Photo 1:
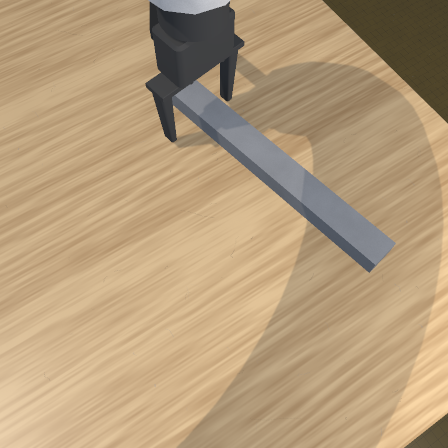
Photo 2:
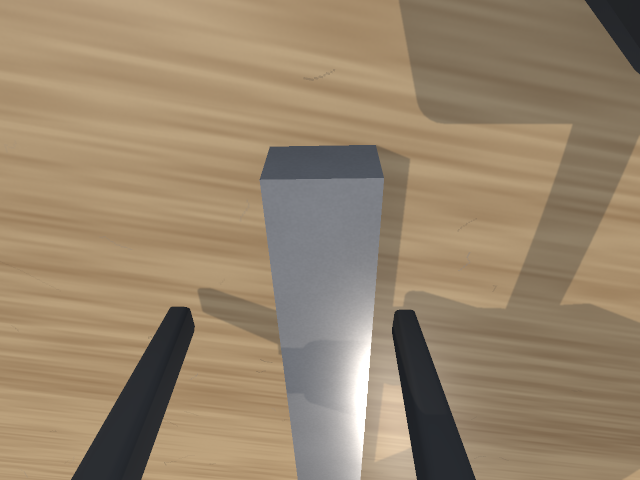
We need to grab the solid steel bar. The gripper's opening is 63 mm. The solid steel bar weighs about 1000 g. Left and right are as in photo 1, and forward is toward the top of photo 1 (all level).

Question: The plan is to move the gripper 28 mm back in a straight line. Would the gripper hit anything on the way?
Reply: Yes
